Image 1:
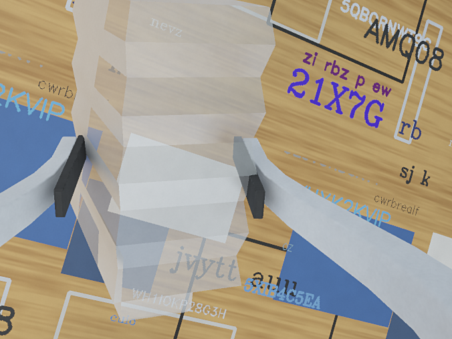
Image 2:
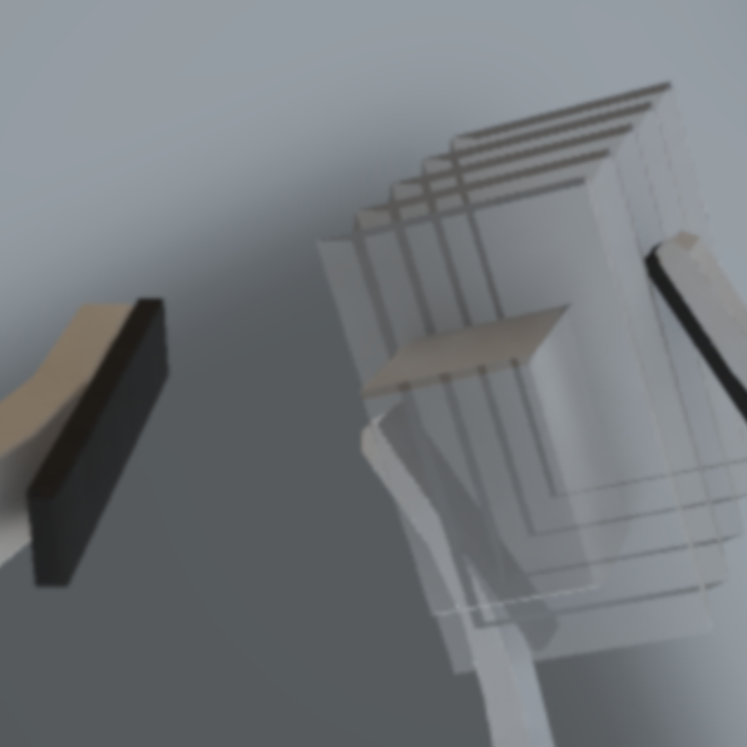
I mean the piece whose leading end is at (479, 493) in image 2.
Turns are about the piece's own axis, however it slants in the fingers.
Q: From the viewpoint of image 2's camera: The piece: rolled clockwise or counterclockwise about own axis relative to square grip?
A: clockwise
